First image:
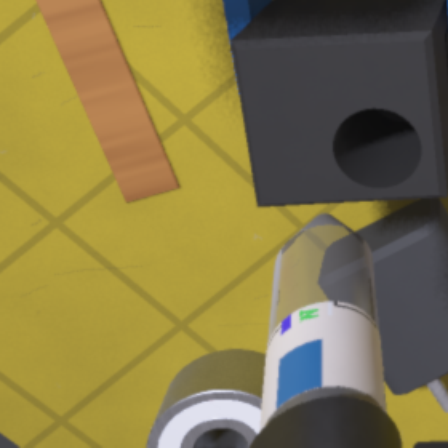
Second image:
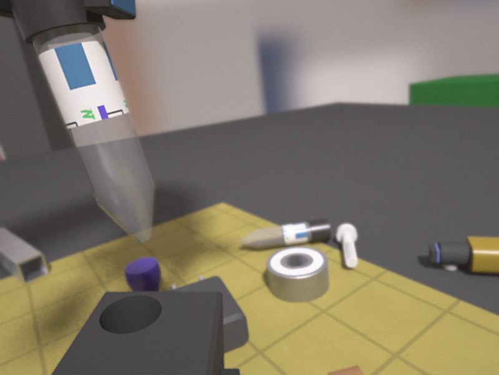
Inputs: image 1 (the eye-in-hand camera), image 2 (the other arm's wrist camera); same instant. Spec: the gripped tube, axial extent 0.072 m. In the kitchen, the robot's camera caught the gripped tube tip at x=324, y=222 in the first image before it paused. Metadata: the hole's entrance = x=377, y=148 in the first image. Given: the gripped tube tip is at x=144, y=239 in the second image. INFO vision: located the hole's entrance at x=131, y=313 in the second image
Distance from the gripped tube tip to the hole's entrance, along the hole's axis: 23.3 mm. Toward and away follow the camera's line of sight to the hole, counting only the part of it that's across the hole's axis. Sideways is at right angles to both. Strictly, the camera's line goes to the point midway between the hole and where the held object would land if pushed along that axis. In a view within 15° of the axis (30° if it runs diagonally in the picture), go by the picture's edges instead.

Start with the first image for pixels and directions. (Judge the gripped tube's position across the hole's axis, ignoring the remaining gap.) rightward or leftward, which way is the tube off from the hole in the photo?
leftward

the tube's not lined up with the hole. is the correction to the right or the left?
to the right

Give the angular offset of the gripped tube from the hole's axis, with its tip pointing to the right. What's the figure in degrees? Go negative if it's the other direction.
-13

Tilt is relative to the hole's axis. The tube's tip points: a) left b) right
a

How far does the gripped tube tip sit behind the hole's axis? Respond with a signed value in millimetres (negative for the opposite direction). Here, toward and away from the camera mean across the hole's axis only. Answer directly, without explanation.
4.9

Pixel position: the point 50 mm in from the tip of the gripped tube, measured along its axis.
x=324, y=420

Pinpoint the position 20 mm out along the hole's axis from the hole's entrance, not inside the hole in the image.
x=355, y=198

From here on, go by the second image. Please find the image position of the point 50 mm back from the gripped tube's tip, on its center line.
x=78, y=64

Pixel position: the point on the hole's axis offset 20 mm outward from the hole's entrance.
x=124, y=254

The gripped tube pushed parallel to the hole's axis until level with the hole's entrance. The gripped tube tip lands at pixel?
x=150, y=307

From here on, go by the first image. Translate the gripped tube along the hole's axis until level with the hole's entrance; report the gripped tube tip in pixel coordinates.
x=353, y=162
